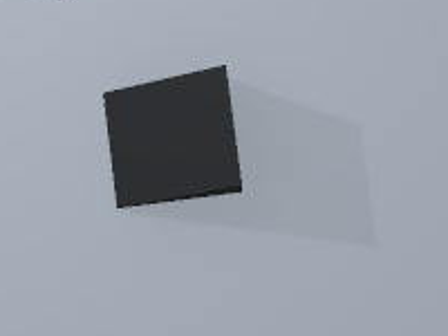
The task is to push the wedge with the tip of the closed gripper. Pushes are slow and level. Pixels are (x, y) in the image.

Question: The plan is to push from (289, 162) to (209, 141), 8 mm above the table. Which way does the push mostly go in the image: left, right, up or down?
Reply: left

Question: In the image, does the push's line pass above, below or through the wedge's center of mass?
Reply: Through it

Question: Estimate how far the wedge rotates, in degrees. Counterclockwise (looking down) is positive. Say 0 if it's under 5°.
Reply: 0
